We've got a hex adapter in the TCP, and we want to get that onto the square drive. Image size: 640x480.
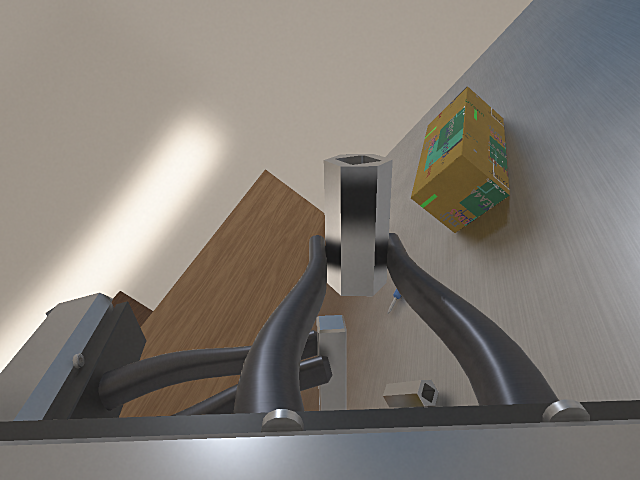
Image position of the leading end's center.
(356, 283)

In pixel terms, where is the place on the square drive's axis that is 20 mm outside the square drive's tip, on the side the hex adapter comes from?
(330, 269)

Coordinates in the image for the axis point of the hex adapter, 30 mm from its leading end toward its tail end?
(357, 192)

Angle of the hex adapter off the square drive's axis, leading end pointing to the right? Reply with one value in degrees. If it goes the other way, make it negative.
0

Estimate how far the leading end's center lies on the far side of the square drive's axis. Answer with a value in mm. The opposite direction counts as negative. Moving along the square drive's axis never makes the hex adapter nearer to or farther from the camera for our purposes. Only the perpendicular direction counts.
0.6

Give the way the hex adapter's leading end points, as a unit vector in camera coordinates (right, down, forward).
[0.02, 0.92, 0.39]

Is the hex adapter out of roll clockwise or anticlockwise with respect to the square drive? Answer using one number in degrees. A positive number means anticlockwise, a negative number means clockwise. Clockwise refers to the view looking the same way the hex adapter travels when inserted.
24

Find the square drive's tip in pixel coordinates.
(331, 322)

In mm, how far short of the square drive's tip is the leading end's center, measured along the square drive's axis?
14.7 mm

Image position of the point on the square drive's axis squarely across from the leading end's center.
(330, 283)

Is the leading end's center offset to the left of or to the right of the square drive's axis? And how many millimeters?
right, 8.2 mm

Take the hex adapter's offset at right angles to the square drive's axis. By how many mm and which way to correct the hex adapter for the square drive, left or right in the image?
8.2 mm left

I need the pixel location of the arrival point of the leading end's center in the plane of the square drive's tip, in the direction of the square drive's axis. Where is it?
(355, 321)

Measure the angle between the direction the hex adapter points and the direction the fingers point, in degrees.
90 deg

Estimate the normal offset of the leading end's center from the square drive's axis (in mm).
8.2 mm
